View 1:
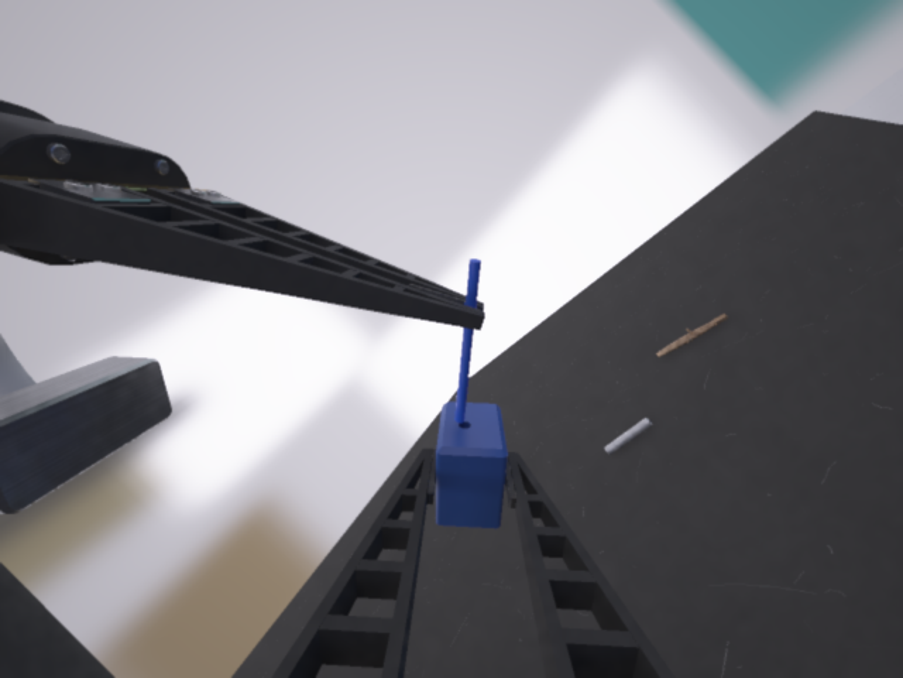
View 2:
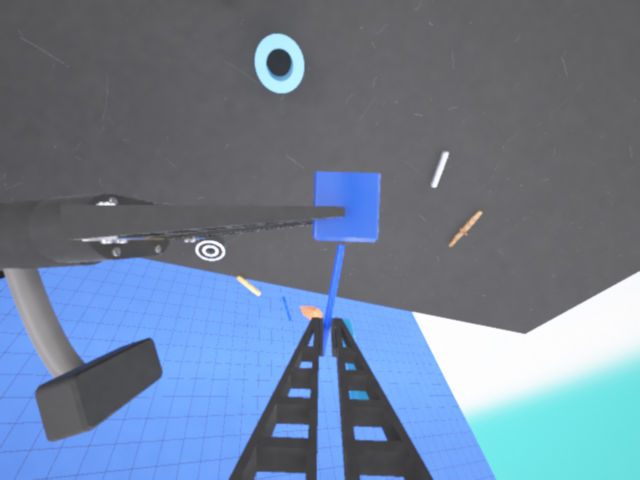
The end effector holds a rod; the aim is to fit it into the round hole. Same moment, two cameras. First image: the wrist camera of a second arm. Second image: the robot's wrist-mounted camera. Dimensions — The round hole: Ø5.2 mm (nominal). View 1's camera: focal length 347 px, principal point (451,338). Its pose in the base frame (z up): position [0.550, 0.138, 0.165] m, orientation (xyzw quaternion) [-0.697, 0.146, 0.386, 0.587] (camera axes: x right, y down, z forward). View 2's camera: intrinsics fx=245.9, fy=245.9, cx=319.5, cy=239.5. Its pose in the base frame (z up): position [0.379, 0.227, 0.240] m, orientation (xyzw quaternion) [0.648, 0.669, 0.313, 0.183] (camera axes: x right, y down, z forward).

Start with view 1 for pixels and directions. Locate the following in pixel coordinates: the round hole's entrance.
(464,424)
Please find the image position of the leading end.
(459,419)
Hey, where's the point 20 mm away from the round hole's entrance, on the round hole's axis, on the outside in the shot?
(466,382)
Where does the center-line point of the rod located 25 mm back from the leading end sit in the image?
(464,370)
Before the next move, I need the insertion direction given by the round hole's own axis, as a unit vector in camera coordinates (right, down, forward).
[-0.02, 0.94, 0.35]
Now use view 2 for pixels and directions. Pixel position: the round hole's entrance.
(341,241)
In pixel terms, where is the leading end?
(341,244)
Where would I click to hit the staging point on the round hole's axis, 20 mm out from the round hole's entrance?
(340,274)
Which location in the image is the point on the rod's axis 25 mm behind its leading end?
(334,285)
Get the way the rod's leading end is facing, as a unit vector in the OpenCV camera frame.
[0.17, -0.98, -0.06]
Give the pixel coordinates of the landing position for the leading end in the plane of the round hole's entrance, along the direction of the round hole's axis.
(341,241)
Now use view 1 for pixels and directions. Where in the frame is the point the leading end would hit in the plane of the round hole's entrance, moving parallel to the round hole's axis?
(459,424)
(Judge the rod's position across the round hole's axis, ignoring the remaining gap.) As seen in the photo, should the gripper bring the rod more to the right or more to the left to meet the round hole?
It should bring it more to the right.
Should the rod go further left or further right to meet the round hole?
right
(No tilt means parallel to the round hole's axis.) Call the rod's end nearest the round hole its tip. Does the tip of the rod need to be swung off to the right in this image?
Yes.
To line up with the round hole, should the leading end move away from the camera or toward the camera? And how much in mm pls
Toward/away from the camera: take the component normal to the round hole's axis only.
0.1 mm toward
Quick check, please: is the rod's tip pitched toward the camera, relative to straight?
No
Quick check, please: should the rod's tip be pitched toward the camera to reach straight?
Yes
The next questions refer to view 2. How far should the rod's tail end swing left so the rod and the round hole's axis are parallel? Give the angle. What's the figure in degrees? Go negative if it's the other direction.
-8
